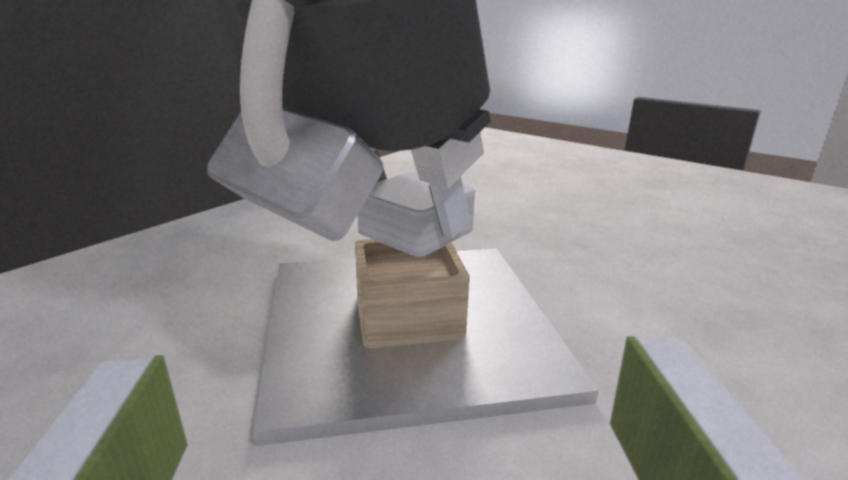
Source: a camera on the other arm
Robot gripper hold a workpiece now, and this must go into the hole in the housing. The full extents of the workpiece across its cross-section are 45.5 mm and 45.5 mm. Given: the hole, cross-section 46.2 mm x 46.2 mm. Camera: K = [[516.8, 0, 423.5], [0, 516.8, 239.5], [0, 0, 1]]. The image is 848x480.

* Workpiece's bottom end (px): (415, 231)
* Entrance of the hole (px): (408, 258)
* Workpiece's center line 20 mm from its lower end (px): (416, 195)
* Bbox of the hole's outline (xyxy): [362, 238, 461, 282]
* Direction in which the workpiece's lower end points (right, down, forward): [-0.02, 0.91, 0.42]
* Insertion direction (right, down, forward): [-0.02, 0.91, 0.42]
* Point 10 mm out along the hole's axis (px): (408, 241)
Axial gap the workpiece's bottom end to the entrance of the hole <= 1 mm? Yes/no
No
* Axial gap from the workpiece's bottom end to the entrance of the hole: 0.015 m
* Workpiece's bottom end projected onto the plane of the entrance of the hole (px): (415, 257)
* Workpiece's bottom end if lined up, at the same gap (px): (409, 231)
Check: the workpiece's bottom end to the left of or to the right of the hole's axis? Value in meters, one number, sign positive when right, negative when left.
+0.004
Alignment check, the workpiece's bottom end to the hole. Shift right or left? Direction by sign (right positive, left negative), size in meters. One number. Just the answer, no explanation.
-0.004
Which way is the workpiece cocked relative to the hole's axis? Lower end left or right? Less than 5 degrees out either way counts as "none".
none
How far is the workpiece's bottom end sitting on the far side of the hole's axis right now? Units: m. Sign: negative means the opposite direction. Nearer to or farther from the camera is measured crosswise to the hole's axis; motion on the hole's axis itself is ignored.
0.000
